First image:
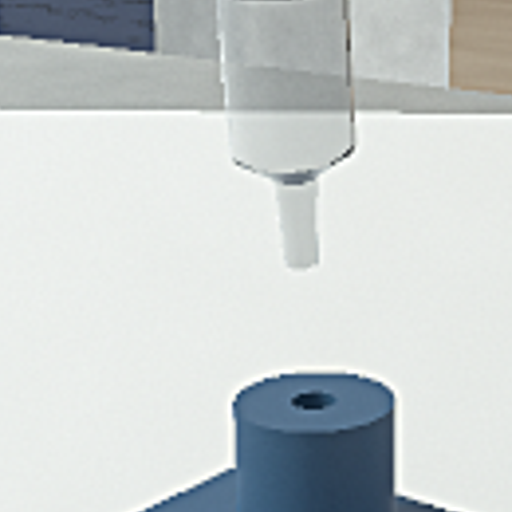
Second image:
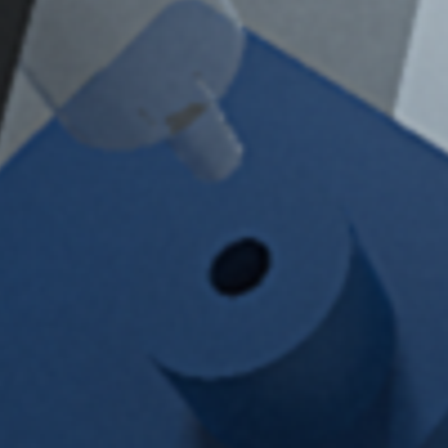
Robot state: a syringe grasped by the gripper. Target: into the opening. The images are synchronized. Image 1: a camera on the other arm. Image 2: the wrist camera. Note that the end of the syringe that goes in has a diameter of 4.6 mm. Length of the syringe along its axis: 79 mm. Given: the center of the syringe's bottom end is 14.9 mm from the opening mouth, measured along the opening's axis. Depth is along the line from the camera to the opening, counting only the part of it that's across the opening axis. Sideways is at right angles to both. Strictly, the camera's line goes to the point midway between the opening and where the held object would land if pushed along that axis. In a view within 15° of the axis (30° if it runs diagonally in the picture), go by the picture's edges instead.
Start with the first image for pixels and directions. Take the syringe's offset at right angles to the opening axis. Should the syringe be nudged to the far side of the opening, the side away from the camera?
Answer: No
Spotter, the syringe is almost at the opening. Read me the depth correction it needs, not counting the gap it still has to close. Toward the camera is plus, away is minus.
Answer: +2.5 mm
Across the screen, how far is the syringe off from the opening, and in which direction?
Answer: 1.0 mm to the left
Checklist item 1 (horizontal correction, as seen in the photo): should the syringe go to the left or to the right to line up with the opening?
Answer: Right
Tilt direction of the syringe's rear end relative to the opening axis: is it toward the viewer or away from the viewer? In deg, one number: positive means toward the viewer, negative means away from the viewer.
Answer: 5
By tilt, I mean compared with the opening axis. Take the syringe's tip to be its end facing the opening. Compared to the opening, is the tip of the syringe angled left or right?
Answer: Right.
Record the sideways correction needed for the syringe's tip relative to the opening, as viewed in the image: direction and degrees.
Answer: Left, 3°
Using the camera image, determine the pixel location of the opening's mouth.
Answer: x=314, y=400
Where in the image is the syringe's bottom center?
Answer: x=301, y=262
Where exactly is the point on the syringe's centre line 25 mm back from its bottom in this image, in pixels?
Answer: x=284, y=29
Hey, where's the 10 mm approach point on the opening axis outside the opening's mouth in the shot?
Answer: x=312, y=313
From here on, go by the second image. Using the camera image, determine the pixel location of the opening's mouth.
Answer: x=240, y=267
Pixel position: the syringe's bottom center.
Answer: x=217, y=160
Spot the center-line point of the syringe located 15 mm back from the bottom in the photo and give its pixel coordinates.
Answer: x=137, y=47
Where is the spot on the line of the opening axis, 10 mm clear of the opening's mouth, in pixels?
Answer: x=202, y=208
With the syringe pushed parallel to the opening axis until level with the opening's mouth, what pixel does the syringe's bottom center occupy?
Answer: x=271, y=250
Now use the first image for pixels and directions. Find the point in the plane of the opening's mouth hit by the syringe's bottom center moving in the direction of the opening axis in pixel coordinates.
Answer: x=304, y=392
